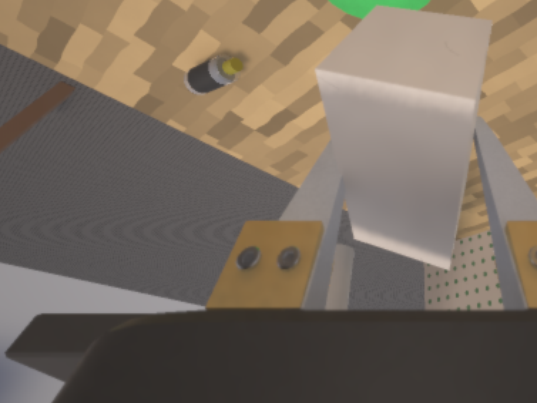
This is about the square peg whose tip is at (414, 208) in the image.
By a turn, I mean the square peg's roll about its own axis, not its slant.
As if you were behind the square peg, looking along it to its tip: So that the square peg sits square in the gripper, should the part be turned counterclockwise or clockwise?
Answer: Counterclockwise
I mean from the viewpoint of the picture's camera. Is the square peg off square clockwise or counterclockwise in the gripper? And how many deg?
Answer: 17° clockwise
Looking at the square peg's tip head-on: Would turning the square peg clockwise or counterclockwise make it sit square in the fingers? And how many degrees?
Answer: 17° clockwise
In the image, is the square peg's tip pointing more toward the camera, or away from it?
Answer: Away
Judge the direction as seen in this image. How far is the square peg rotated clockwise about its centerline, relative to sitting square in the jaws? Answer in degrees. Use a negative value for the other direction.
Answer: +17
